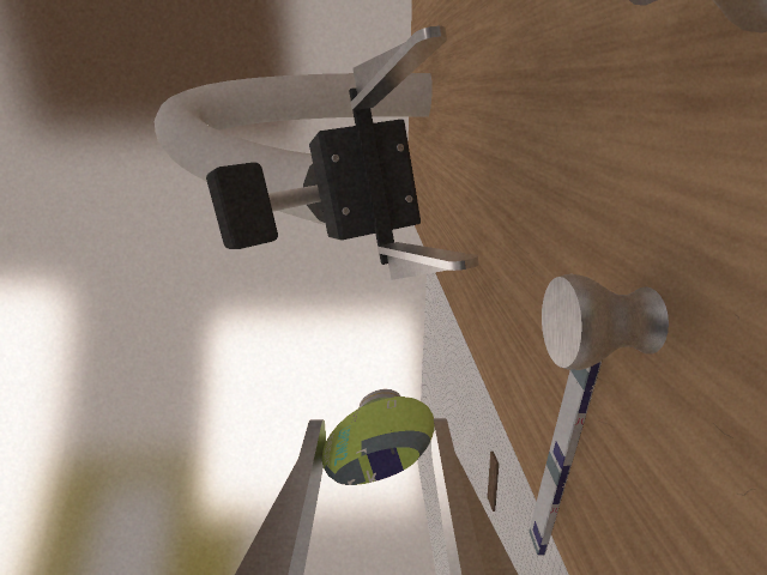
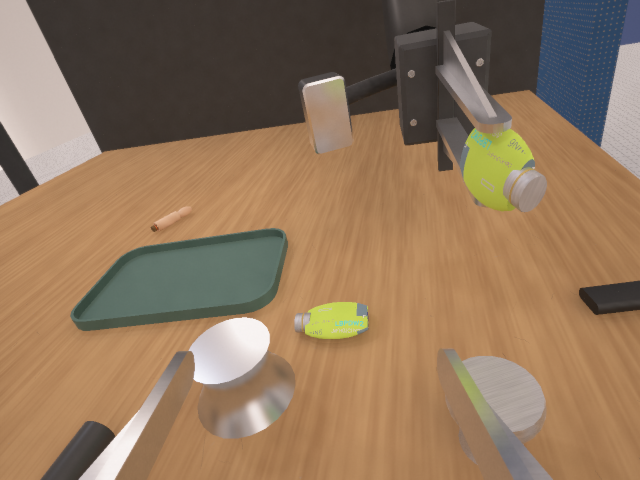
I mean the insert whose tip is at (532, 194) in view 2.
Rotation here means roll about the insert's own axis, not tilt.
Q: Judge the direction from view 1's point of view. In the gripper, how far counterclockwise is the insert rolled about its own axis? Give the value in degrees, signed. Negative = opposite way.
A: 17.3
